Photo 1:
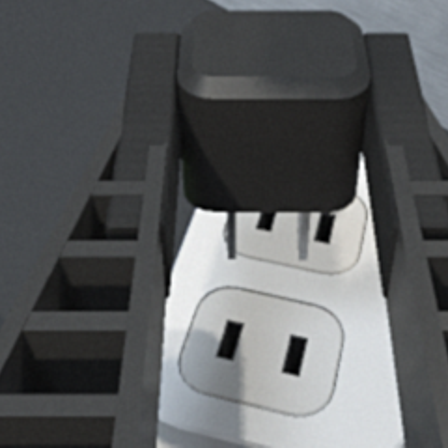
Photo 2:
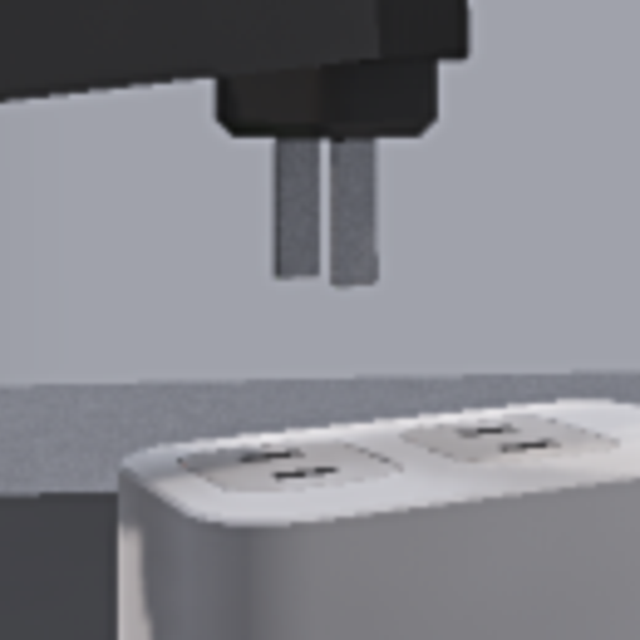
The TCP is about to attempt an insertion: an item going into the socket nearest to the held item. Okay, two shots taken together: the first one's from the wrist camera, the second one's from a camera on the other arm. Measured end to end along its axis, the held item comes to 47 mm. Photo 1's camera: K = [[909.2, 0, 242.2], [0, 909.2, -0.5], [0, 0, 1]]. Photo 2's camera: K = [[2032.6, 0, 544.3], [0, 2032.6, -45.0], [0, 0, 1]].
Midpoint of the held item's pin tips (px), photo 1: [266, 246]
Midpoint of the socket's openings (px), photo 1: [262, 347]
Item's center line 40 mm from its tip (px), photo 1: [272, 78]
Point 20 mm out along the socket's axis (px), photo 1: [263, 283]
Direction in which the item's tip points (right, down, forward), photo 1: [0.00, 0.81, 0.59]
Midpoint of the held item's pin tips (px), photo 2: [325, 282]
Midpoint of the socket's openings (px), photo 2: [287, 464]
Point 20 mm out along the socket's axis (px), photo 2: [285, 306]
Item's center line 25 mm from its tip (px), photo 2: [325, 89]
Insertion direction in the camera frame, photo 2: [0.02, 1.00, -0.05]
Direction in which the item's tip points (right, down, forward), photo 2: [0.01, 1.00, -0.06]
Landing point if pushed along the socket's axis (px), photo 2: [328, 458]
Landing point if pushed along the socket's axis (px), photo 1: [265, 320]
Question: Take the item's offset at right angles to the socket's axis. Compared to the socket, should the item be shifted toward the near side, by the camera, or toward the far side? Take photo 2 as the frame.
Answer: Toward the near side, 2.9 mm.
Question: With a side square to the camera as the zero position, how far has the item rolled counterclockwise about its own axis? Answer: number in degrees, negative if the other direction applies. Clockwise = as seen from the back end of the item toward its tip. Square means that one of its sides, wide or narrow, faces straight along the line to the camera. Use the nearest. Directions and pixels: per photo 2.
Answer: 36
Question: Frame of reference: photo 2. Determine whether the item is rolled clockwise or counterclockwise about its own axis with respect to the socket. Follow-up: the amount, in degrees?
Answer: Counterclockwise, 15°
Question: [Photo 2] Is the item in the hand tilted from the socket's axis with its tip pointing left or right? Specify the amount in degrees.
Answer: Left, 1°
